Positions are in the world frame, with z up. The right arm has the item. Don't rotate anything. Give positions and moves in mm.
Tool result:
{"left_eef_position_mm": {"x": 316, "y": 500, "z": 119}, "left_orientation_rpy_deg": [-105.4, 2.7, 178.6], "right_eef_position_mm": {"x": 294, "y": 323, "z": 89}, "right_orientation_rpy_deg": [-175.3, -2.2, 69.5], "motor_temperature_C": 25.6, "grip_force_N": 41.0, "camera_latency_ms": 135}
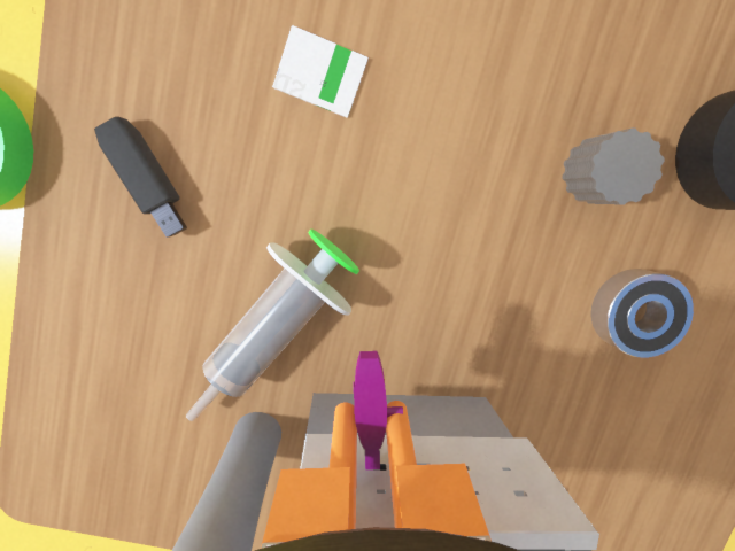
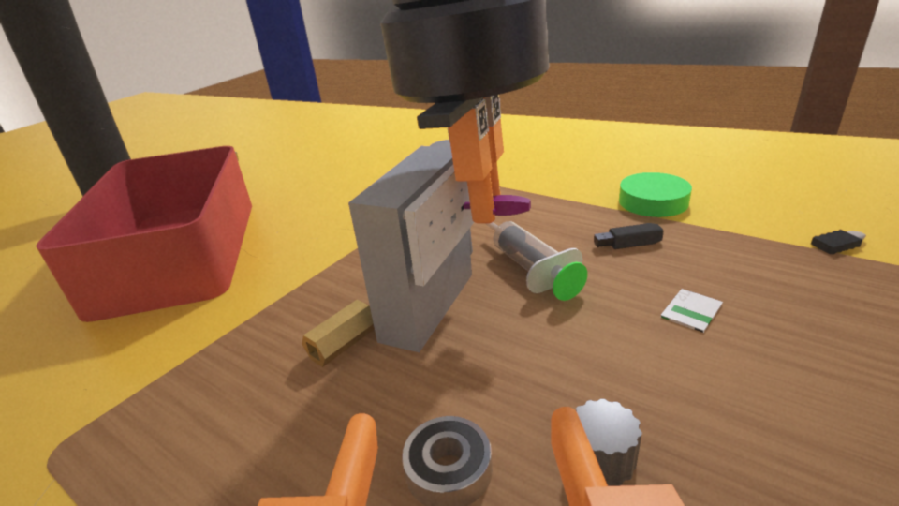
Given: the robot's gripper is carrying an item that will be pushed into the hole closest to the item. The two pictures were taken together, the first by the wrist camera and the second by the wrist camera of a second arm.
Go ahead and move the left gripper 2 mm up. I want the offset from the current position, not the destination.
{"x": 0, "y": 0, "z": 2}
